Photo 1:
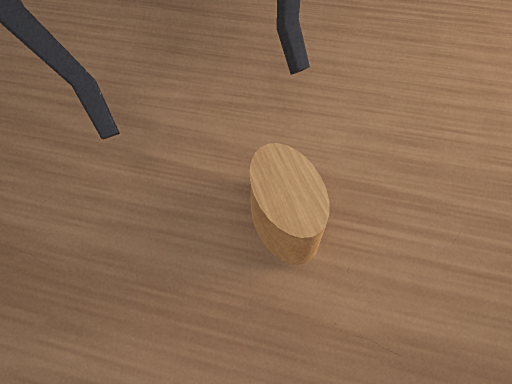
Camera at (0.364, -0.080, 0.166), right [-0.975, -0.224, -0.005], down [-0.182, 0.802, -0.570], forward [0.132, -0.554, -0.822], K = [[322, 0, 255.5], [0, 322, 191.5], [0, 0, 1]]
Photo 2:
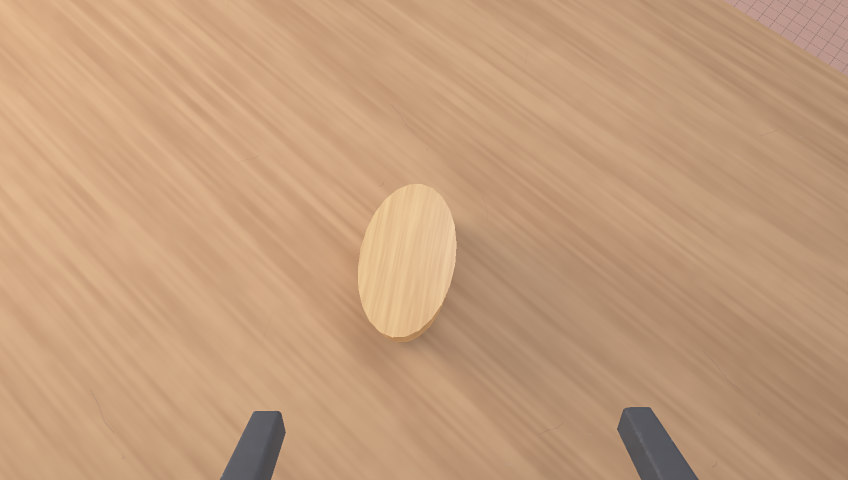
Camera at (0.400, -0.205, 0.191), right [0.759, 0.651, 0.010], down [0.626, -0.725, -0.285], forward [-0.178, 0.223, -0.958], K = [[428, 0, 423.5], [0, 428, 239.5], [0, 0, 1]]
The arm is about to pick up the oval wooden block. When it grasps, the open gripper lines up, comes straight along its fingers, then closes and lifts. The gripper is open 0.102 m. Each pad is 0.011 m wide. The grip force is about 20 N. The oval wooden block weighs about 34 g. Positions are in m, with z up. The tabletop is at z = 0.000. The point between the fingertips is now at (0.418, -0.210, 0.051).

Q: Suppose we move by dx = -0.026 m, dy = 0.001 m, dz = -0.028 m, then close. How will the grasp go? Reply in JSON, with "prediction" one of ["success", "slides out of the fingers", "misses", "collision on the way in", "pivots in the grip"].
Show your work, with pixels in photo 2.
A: Open fingertips: (259, 361) and (529, 359)
Their height above the table: 0.023 m
Way in: clear.
Between the pads: nothing. They close 0.006 m short of it.
Answer: {"prediction": "misses"}

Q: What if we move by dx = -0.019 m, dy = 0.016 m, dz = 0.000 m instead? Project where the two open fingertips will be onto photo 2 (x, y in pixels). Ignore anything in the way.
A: (277, 338) and (596, 336)
